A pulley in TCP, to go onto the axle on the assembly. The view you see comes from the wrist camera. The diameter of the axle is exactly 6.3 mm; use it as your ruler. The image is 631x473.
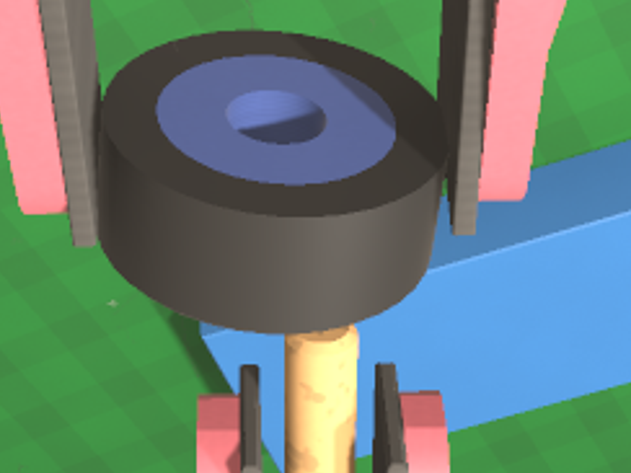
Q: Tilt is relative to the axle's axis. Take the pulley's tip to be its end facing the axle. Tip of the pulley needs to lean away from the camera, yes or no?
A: No
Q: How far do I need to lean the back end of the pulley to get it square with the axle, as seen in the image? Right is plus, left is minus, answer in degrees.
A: -6°
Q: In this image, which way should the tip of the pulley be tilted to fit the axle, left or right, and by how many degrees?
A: Right, 6 degrees
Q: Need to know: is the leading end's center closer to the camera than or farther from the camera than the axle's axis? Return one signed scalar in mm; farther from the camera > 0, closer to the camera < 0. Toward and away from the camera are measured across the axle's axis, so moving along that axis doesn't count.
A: 0
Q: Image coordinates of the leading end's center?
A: (263, 235)
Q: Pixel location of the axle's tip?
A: (321, 326)
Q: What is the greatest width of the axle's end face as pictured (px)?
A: 55 px
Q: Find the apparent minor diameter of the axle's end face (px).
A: 32 px
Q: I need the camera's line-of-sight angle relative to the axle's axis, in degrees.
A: 55°
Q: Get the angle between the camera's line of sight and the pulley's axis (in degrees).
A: 55°
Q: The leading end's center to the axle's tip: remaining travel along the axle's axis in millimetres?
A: 9 mm
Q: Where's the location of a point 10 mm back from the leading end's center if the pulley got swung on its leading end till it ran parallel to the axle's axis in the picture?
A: (262, 131)
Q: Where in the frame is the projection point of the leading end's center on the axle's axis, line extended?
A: (322, 234)
